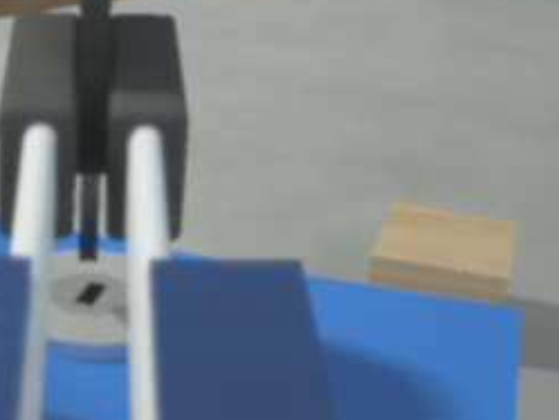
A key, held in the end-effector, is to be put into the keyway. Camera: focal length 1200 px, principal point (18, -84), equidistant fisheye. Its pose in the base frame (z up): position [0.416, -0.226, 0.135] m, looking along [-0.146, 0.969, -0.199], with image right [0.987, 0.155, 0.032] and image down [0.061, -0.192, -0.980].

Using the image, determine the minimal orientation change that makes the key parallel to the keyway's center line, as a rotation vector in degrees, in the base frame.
[-8, 1, 0]

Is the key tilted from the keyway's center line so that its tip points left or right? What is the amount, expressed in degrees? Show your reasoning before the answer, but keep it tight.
Tip at (87, 257)
30 mm back along its center line: (93, 62)
If it were straight, that would be at (99, 50)
The difference has a component of 5.2 px left
At about 7.89 px/mm, that's 5.2 / 7.89 = 0.7 mm
Its upper end leans asin(0.7 / 30) = 1° that way, so its tip points right
Answer: 1 degree right

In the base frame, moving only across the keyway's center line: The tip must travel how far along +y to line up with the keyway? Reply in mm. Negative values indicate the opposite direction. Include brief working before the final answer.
Move right ≈ 0.7 mm, along [1.00, 0.07, 0.00]
Move to the far side ≈ 1.8 mm, along [-0.07, 1.00, 0.00]
y: 0.7 × 0.07 + 1.8 × 1.0 = 1.8 mm
Answer: 1.8

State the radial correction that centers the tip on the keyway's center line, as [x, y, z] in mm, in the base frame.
[0.6, 1.8, 0.0]

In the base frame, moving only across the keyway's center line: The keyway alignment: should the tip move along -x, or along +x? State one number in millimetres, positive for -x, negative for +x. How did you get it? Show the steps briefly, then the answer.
Move right ≈ 0.7 mm, along [1.00, 0.07, 0.00]
Move to the far side ≈ 1.8 mm, along [-0.07, 1.00, 0.00]
x: 0.7 × 1.0 + 1.8 × -0.07 = 0.6 mm
Answer: -0.6

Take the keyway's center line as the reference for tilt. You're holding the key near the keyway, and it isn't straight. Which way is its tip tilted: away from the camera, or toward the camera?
away

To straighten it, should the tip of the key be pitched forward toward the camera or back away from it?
The tip should be pitched forward toward the camera.

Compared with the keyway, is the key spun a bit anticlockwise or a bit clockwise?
anticlockwise

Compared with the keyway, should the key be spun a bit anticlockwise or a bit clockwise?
clockwise

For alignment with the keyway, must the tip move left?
No

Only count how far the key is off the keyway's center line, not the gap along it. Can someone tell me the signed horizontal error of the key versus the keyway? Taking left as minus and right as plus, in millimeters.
-0.7 mm
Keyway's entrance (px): (91, 293)
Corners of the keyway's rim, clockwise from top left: (89, 281), (108, 285), (92, 306), (73, 302)
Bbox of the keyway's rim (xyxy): [73, 281, 108, 306]
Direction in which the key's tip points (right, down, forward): [0.00, 0.94, 0.33]

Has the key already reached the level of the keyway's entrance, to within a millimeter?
No
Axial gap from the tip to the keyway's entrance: 6.7 mm
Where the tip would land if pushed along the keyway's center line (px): (85, 299)
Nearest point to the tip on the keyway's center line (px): (93, 252)
